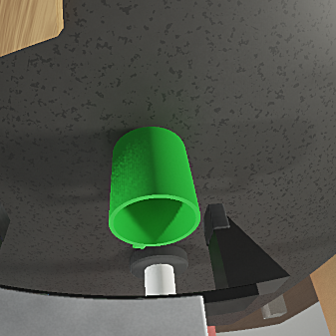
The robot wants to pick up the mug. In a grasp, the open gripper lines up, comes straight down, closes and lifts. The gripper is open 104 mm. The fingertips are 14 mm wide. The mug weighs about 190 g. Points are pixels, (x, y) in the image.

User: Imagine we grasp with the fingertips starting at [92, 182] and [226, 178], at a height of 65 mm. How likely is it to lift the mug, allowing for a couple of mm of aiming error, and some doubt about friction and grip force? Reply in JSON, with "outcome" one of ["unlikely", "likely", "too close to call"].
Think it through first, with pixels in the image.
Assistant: Way in: clear.
The fingers overlap it by 16 mm from their tips.
They meet a corner or a slope.
That's too steep for friction to hold.
Answer: {"outcome": "unlikely"}
